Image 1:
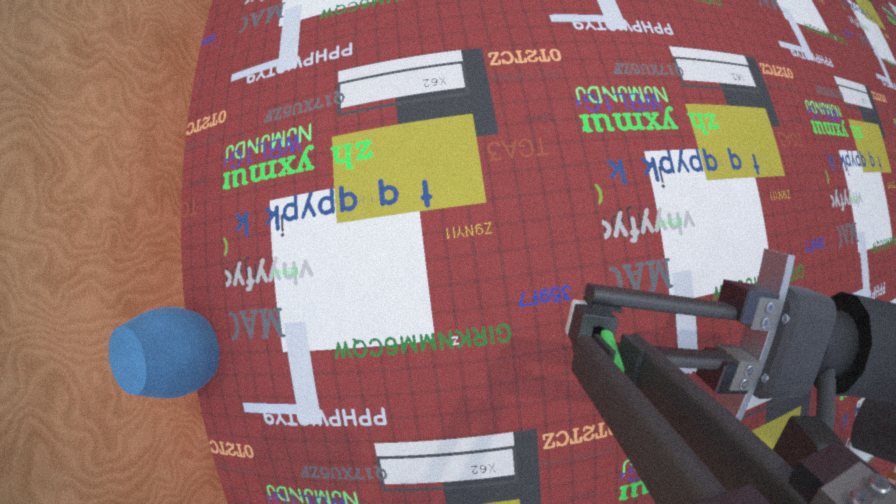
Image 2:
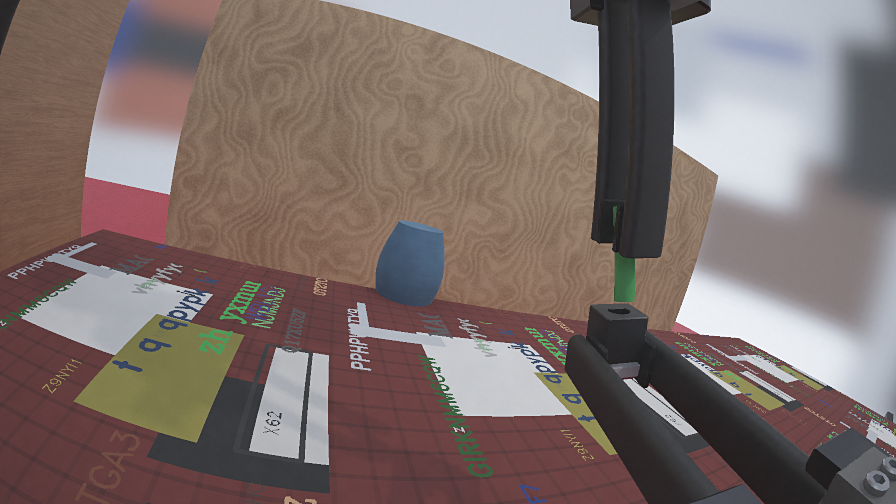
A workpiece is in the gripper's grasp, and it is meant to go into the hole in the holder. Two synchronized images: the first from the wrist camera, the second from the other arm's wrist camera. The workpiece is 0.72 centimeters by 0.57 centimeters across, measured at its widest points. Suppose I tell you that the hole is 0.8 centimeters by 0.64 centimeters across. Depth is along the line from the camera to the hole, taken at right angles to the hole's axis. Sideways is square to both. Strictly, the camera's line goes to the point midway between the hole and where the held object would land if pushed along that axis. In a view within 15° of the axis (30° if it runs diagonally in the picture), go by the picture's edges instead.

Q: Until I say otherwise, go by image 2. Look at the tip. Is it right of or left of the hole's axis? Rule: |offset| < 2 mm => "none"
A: none

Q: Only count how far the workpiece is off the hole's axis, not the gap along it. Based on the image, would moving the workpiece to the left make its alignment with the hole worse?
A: No

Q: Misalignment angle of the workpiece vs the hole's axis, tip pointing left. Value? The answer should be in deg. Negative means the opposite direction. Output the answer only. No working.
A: -6

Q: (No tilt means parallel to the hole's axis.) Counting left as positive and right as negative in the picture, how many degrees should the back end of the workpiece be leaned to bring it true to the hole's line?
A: -6°

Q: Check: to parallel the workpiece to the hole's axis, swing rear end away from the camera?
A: no

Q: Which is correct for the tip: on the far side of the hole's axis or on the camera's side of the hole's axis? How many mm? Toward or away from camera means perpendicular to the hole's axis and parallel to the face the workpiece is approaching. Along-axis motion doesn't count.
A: 1.8 mm to the camera's side

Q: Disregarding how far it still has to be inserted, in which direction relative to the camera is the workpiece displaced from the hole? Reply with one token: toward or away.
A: toward
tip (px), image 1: [605, 338]
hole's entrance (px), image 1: [597, 335]
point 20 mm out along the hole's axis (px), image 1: [611, 354]
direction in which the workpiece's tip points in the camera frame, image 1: [0.30, -0.13, 0.94]
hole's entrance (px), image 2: [618, 310]
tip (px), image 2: [624, 301]
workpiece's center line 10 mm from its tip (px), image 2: [624, 271]
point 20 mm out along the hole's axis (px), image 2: [625, 253]
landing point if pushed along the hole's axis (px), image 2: [622, 312]
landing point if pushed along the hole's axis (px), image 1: [602, 334]
